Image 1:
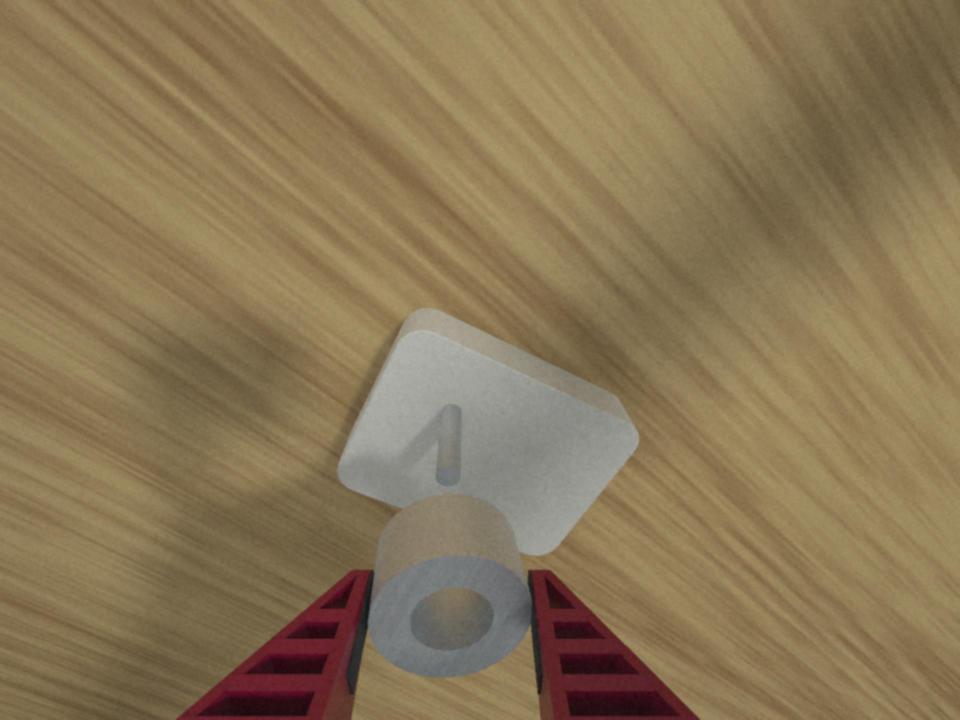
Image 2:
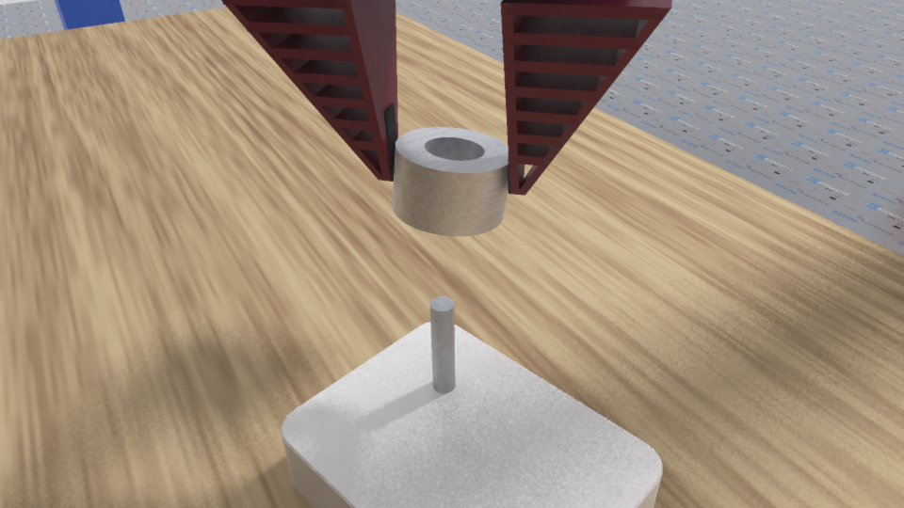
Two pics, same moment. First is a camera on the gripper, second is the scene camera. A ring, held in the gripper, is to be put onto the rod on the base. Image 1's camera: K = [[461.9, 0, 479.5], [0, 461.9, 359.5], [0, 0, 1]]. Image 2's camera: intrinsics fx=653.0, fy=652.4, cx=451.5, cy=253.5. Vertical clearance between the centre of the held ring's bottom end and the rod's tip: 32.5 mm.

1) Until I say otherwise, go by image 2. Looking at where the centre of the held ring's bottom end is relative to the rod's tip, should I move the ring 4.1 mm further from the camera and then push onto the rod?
Not yet. That move goes the wrong way. Swing the ring's rear end 6° to the left and 4° nearer to the camera, pivoting on its leading end. Move the ring 4.1 mm nearer to the camera. Then push it straight on.
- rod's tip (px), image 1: (448, 476)
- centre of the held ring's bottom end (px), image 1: (447, 550)
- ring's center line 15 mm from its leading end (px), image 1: (450, 602)
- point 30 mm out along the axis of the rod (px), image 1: (444, 556)
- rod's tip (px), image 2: (442, 303)
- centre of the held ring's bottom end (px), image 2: (448, 209)
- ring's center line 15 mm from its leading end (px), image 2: (453, 162)
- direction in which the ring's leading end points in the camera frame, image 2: [-0.10, 0.85, 0.51]
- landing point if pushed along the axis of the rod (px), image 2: (449, 295)
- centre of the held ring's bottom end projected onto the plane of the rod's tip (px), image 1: (451, 464)
